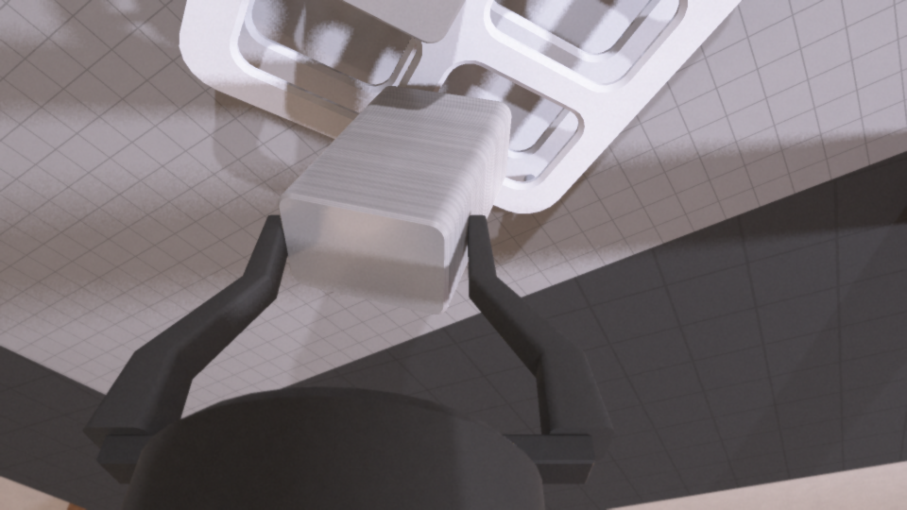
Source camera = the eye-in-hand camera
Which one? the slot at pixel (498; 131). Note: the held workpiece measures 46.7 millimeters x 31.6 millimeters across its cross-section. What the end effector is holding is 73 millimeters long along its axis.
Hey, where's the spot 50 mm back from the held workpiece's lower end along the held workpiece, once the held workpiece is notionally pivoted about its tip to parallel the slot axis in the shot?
(443, 236)
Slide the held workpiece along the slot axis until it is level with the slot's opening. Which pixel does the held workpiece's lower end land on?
(445, 120)
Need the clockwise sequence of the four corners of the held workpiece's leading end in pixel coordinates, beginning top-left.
(383, 85), (510, 104), (503, 181), (387, 161)
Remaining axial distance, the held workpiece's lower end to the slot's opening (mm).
8.4 mm
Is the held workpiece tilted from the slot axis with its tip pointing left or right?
right
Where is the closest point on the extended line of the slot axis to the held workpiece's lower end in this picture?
(499, 145)
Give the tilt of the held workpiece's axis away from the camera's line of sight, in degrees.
32°
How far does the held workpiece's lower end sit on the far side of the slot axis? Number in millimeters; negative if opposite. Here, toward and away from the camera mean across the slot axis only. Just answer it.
-5.7
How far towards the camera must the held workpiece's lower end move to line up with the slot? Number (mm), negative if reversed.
-5.7
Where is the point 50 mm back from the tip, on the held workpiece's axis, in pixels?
(394, 210)
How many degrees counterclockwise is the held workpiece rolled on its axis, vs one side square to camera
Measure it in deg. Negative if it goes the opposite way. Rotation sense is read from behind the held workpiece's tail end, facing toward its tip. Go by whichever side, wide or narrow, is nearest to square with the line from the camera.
+29
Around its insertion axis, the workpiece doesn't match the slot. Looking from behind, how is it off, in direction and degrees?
Counter-clockwise by 29°
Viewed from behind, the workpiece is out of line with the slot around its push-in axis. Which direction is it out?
Counterclockwise
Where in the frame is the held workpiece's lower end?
(444, 134)
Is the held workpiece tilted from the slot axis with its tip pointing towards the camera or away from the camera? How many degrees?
away, 10°
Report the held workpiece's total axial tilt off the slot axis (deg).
19°
